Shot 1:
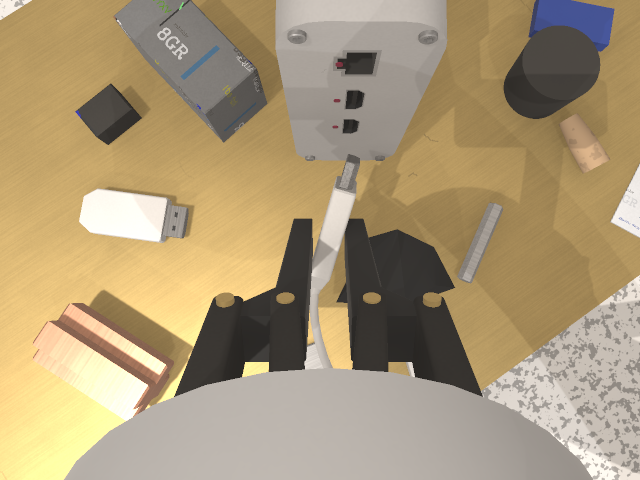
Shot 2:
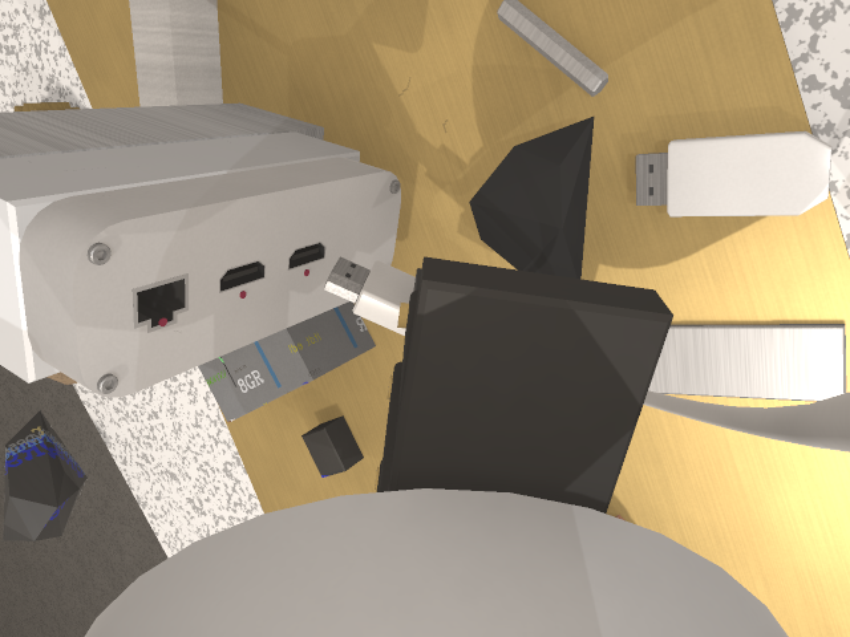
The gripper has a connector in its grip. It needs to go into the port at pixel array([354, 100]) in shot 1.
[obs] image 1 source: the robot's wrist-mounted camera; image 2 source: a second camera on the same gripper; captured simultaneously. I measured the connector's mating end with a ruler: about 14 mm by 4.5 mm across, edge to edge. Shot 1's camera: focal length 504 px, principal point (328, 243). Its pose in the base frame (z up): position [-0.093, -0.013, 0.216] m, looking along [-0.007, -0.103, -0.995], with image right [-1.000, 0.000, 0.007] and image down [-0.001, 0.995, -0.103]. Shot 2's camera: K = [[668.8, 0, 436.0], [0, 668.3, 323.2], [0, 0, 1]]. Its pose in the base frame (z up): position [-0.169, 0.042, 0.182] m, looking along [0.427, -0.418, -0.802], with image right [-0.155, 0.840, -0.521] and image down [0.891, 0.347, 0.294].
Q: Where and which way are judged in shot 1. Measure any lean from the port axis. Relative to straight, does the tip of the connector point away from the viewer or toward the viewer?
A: toward
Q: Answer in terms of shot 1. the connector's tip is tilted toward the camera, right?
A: yes
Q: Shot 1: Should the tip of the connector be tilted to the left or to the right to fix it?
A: The tip should be tilted to the left.
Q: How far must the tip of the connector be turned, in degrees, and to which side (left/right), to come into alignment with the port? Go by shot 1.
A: 17 degrees, left
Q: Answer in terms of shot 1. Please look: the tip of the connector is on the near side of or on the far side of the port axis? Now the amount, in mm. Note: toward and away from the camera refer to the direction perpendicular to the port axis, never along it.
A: Far side, 19.0 mm
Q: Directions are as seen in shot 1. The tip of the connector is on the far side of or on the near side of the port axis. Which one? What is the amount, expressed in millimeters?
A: Far side, 19.0 mm
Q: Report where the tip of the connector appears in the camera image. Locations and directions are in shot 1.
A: (353, 159)
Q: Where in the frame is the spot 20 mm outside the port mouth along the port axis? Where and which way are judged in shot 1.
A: (355, 165)
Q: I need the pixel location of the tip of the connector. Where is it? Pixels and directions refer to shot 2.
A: (332, 270)
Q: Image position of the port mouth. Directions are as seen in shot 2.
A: (243, 274)
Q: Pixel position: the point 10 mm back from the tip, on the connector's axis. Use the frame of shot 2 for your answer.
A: (367, 286)
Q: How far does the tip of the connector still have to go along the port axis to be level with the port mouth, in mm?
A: 12.9 mm
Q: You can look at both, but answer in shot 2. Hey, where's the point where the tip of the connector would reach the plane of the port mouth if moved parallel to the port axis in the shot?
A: (295, 255)
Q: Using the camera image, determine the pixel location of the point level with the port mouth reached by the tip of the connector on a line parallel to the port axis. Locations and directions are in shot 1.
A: (353, 121)
